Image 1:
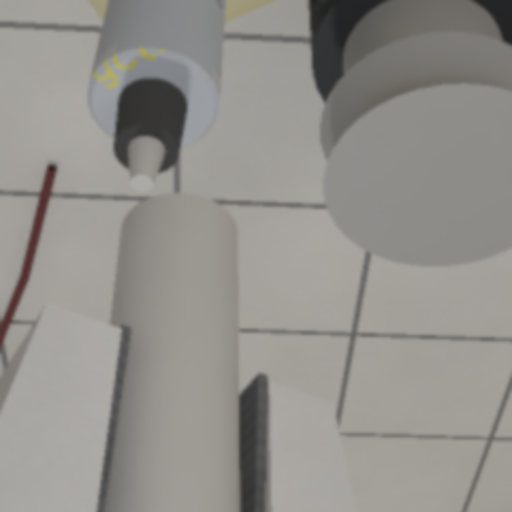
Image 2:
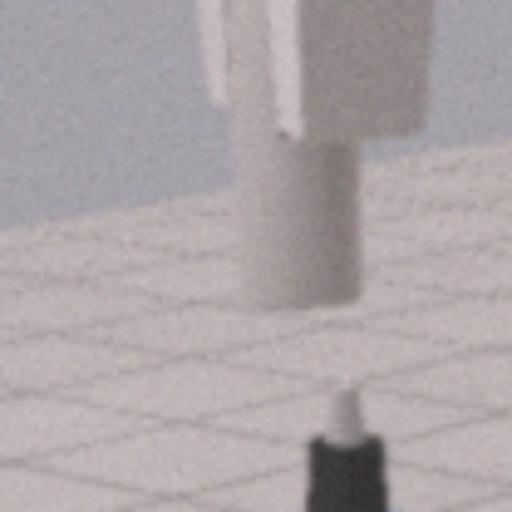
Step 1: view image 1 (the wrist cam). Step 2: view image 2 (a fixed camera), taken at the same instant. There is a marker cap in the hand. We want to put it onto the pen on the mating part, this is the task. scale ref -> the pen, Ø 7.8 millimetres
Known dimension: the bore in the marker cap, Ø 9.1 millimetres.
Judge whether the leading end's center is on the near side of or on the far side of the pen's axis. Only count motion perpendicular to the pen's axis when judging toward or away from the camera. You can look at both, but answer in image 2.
far side
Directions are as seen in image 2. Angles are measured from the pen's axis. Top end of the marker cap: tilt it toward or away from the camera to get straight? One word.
toward
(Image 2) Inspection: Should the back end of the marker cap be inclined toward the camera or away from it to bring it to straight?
The back end should be inclined 1.7° toward the camera.
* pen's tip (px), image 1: [141, 183]
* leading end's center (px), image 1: [179, 232]
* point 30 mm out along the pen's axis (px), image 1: [104, 442]
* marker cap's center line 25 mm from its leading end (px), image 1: [166, 469]
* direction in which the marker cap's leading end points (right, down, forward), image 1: [-0.04, -0.66, 0.75]
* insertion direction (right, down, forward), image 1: [-0.01, -0.65, 0.76]
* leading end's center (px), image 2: [302, 300]
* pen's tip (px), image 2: [344, 385]
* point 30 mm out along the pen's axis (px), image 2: [336, 53]
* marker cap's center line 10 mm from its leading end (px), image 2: [298, 190]
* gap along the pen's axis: 7.4 mm
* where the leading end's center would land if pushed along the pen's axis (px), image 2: [305, 380]
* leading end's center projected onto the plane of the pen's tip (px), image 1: [184, 179]
